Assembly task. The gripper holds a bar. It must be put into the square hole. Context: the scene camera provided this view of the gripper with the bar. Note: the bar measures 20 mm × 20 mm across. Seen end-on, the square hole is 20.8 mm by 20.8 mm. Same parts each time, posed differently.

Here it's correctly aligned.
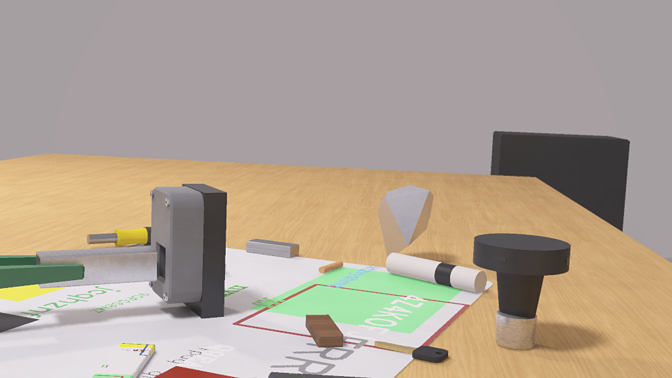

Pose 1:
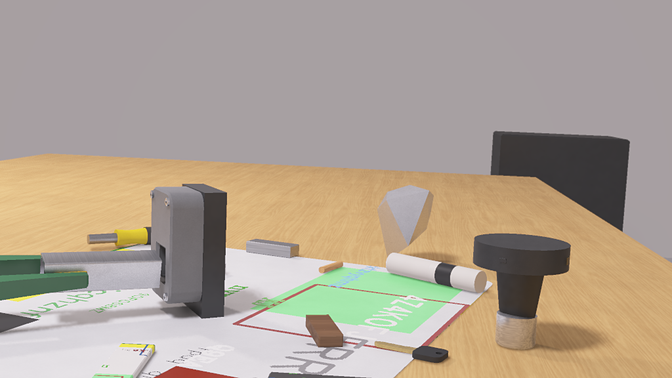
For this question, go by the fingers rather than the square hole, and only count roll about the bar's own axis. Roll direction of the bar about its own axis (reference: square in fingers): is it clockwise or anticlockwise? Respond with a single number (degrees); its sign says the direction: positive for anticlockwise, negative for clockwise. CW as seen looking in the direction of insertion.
0
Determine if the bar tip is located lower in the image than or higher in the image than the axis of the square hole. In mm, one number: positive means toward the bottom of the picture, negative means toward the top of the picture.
4
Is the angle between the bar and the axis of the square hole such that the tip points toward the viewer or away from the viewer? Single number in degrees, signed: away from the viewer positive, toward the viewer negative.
0
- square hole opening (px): (160,262)
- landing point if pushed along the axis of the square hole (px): (161,268)

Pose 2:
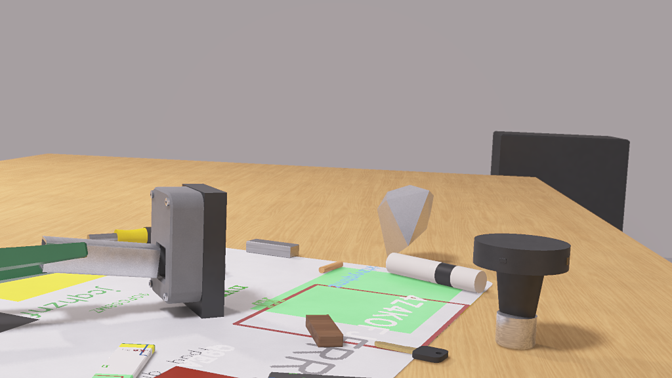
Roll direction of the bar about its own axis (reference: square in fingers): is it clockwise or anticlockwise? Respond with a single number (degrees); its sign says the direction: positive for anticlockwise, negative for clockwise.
-24
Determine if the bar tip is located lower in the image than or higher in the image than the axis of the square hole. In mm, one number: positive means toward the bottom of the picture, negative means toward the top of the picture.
-2
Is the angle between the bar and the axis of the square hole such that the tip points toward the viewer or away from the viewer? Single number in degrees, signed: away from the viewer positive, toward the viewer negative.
1
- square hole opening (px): (160,262)
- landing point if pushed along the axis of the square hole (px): (158,260)

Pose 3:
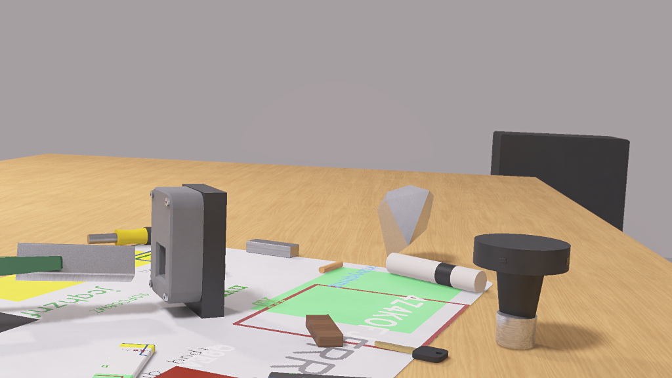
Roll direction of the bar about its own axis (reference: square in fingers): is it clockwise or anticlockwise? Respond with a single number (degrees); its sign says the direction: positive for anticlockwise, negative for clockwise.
16
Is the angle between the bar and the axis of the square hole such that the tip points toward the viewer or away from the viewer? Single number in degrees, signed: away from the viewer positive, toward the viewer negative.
-5
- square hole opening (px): (160,262)
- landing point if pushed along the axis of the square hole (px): (157,262)

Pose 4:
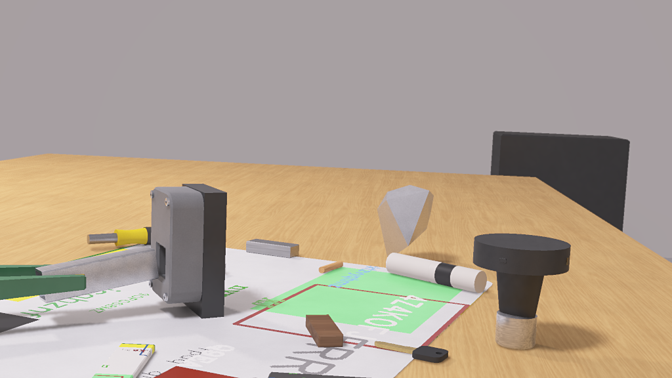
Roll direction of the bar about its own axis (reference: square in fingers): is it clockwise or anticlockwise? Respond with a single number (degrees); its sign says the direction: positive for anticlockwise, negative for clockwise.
4
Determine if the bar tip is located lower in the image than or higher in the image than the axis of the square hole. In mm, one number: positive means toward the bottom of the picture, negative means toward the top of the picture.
-1
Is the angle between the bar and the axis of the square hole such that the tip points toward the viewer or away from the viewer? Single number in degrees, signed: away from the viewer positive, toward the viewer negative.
4
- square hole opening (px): (160,262)
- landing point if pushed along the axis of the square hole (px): (159,261)

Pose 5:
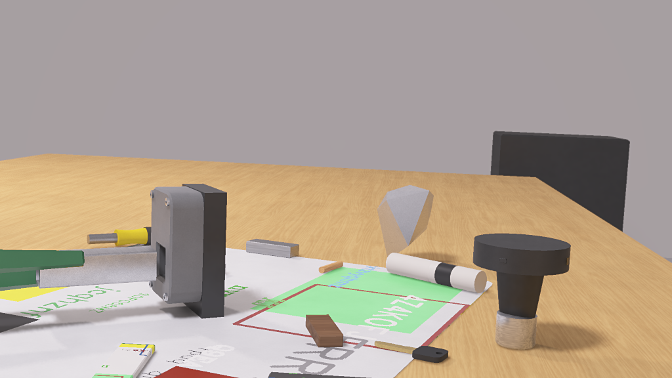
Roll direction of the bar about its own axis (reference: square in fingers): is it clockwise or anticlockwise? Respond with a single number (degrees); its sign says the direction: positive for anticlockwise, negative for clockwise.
-29
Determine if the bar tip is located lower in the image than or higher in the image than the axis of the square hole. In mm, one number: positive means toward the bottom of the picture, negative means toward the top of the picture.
0
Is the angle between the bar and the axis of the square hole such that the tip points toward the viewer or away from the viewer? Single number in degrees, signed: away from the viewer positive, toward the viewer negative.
0
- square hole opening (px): (160,262)
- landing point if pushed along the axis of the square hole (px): (160,262)

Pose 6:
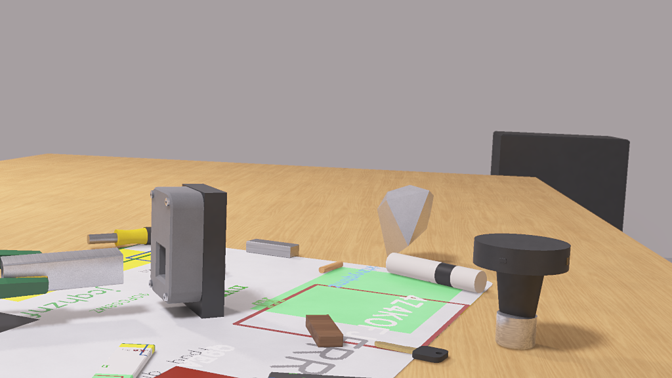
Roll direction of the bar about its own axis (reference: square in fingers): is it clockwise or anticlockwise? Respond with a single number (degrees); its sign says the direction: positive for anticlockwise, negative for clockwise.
16
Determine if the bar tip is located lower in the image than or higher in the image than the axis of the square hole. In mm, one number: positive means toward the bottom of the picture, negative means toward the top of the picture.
0
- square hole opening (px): (160,262)
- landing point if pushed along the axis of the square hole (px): (158,263)
